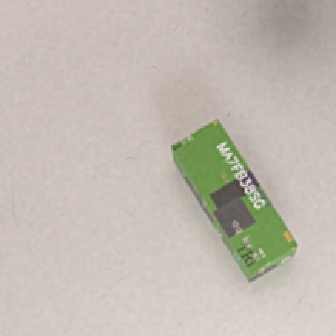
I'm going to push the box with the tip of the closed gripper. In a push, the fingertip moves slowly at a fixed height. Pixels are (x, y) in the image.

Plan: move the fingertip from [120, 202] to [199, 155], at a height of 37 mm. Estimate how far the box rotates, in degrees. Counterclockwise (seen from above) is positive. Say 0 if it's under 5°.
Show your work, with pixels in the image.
In the image, it goes mostly right.
The center of mass is at [233, 201]. Projected to the push's height, it's at [234, 197].
The push's line passes above the center of mass.
Pushing right, above the center of mass, turns it clockwise.
Answer: -30
